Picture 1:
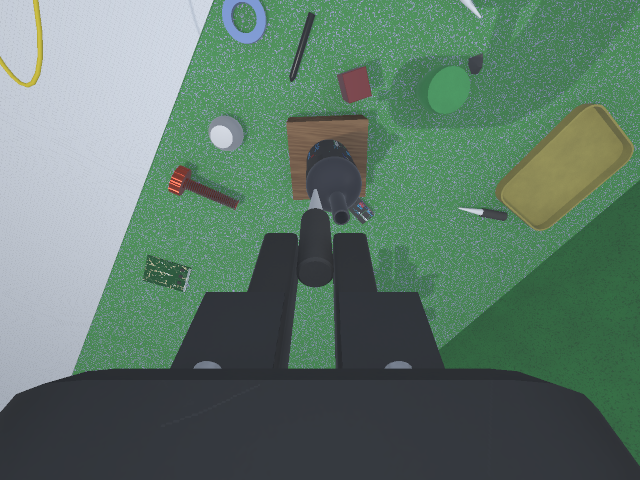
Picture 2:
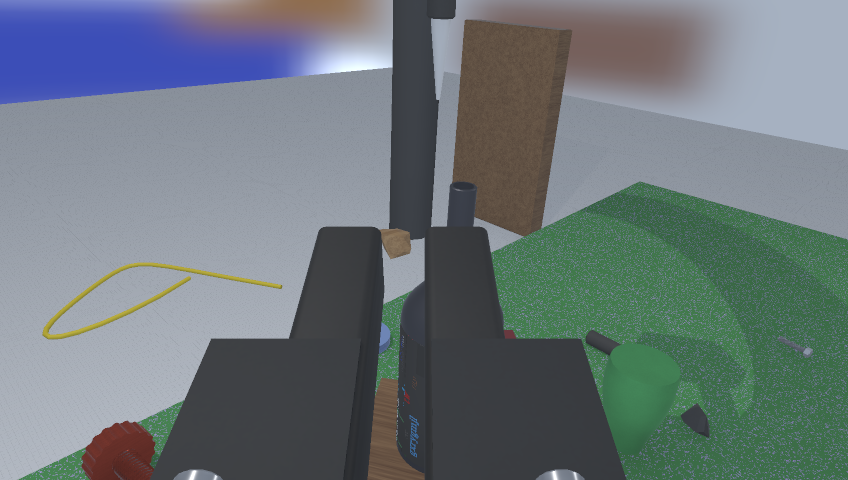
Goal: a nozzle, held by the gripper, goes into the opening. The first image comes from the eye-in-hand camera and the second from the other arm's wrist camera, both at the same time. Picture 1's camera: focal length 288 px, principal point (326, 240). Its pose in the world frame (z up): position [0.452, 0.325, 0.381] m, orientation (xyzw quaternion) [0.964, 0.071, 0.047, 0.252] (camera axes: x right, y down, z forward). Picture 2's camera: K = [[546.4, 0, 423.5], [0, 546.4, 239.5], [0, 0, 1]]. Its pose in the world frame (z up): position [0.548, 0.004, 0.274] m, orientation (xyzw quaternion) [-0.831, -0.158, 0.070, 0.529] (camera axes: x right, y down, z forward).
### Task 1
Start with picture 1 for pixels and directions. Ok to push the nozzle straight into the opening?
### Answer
Not yet. Shift the nozzle 14.0 mm right and 35.6 mm farther from the camera. Then slide it straight in.
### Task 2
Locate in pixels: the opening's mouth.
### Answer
(341, 217)
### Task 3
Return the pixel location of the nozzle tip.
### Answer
(315, 190)
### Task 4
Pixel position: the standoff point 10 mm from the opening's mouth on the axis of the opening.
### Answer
(342, 223)
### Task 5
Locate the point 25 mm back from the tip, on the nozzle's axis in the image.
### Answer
(315, 208)
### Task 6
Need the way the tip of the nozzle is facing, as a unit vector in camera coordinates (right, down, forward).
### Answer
[-0.03, -0.52, 0.85]
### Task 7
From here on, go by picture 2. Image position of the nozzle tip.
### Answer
(438, 99)
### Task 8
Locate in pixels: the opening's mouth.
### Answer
(463, 185)
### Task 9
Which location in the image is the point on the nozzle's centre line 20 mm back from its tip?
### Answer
(439, 57)
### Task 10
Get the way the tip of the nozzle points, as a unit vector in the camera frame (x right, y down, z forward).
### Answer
[-0.02, 0.89, 0.46]
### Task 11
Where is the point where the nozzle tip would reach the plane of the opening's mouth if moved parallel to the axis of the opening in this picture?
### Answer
(434, 161)
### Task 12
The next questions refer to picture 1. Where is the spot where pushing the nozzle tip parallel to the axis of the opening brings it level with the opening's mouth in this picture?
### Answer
(314, 174)
